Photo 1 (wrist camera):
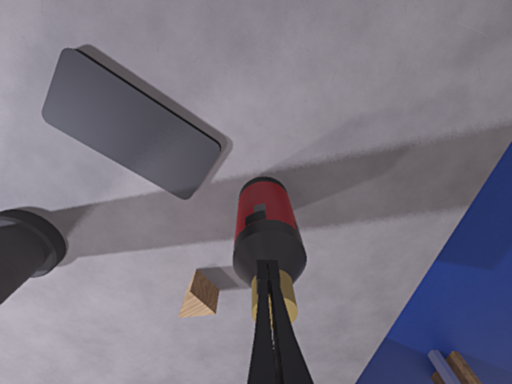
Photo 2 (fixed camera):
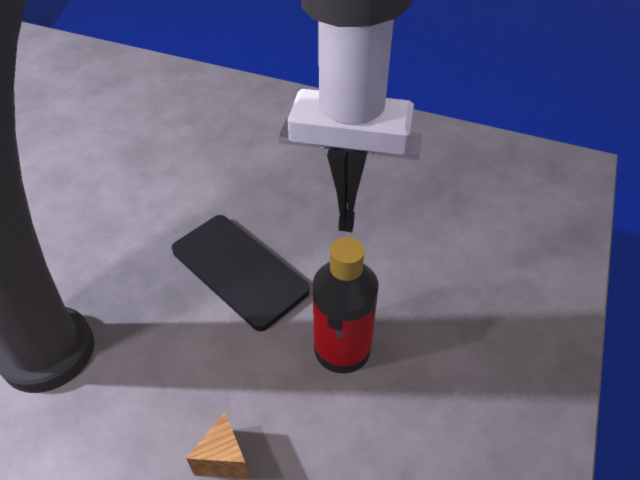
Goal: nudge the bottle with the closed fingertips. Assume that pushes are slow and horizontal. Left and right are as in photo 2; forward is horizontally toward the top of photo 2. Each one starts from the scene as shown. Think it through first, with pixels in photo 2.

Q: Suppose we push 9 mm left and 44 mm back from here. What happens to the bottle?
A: Center of mass: (344, 312)
Path: (346, 227) to (337, 267)
The push is 147 mm up, and the edge of the base is 29 mm past the center of mass.
Tipping takes table friction over about 0.2, and most tables have more.
Answer: It starts to tip over.

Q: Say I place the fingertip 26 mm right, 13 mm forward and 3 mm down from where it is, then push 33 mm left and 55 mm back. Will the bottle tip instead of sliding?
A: Center of mass: (344, 312)
Path: (375, 219) to (339, 267)
The push is 144 mm up, and the edge of the base is 29 mm past the center of mass.
Tipping takes table friction over about 0.2, and most tables have more.
Answer: Yes.
